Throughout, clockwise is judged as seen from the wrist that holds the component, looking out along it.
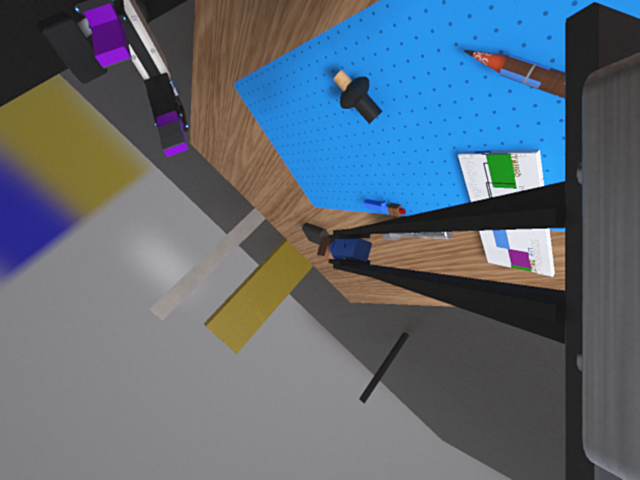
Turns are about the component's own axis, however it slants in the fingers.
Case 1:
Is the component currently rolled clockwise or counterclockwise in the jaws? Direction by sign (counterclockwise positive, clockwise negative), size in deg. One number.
-18
